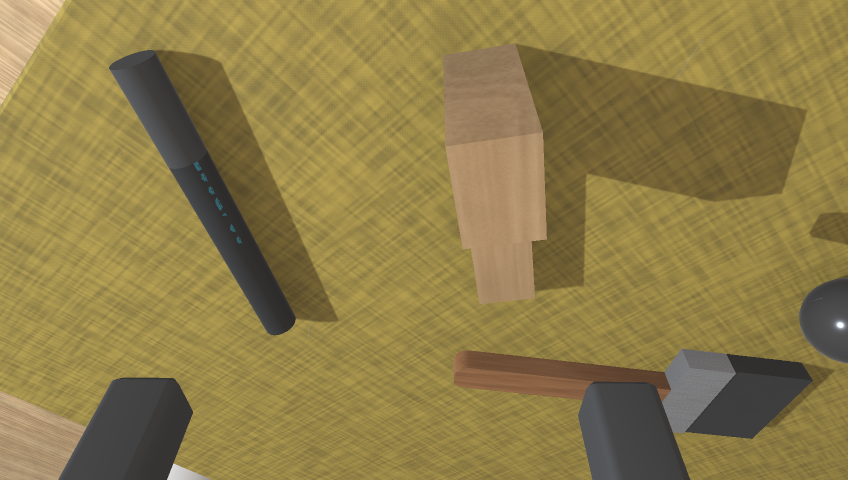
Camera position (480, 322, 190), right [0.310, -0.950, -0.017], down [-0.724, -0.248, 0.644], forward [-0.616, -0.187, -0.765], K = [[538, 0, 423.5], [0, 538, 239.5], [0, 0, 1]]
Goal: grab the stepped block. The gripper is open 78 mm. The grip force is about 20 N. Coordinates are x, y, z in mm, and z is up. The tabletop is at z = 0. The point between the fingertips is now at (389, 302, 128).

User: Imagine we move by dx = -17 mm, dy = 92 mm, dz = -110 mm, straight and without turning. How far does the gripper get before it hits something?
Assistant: All the way
